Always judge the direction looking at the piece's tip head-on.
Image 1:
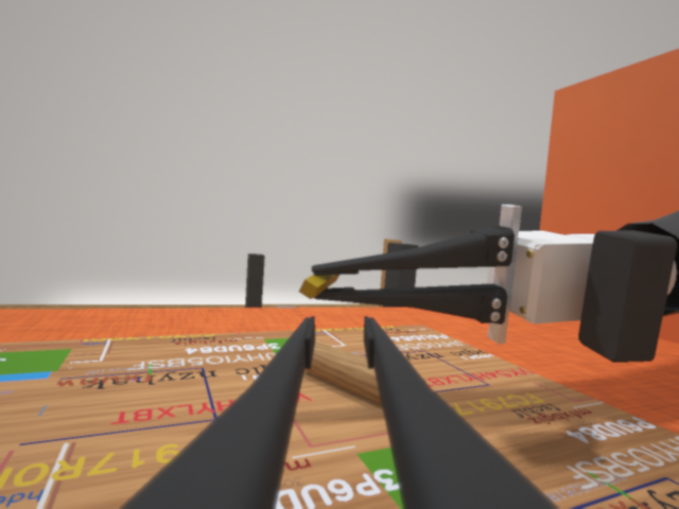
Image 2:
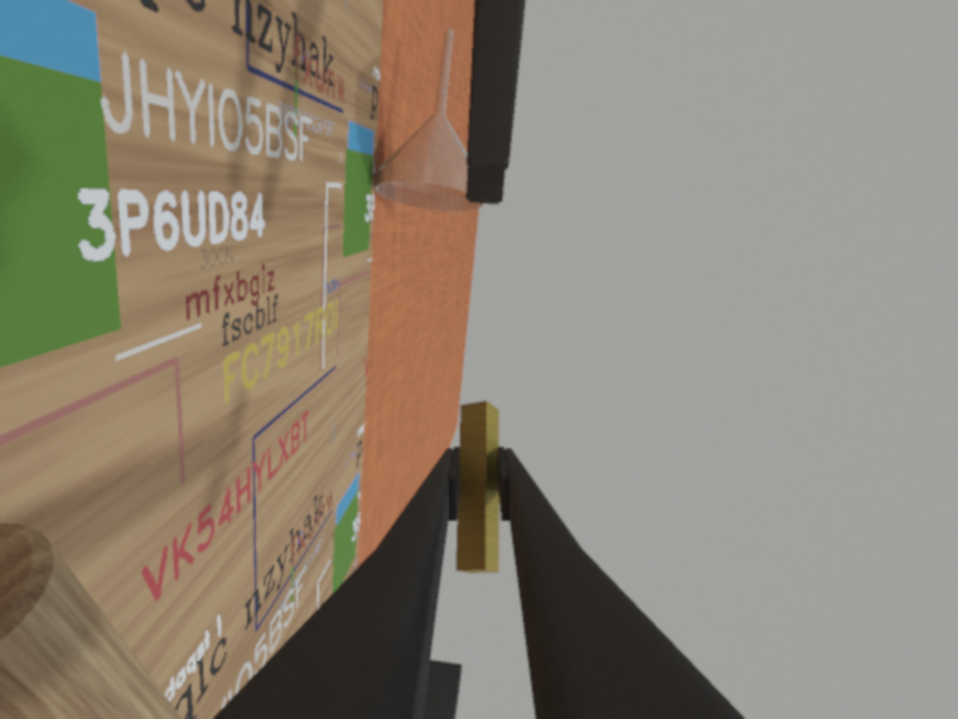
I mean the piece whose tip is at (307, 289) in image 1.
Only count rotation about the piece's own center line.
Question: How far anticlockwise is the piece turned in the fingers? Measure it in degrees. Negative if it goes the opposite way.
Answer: -26
